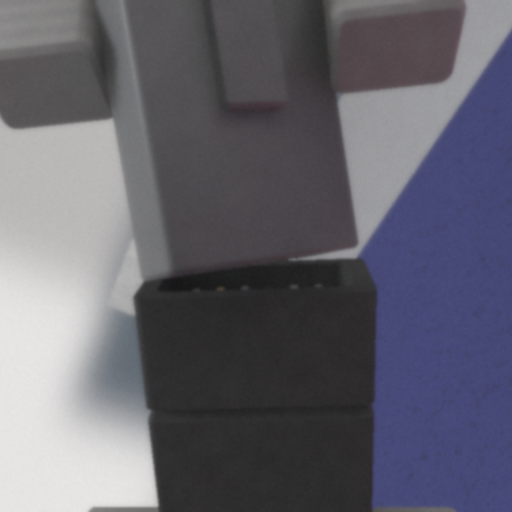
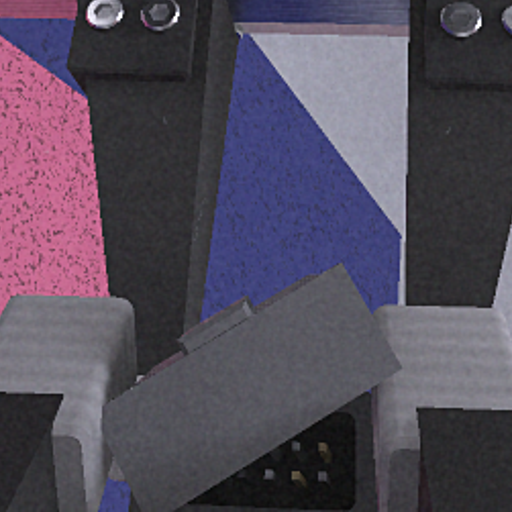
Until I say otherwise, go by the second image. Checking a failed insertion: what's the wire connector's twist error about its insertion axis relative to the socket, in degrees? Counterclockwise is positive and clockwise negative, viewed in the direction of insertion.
32°

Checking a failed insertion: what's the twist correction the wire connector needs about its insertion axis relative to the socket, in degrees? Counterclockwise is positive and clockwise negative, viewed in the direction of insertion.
-32°

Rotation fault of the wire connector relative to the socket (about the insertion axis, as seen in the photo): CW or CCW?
CCW

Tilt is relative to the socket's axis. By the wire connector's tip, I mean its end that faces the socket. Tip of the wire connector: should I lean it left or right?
Right.

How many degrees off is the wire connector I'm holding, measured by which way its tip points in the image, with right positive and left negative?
-6°

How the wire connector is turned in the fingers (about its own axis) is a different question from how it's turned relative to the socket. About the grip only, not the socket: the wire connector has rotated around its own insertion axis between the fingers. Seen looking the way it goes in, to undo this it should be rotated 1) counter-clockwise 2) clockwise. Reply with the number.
2

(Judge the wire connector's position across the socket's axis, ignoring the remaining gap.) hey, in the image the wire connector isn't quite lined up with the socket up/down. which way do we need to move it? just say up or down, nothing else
down

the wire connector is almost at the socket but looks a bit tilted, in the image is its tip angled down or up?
its tip is angled up.

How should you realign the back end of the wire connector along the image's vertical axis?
Tilt it up

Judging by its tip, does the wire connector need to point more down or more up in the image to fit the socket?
down
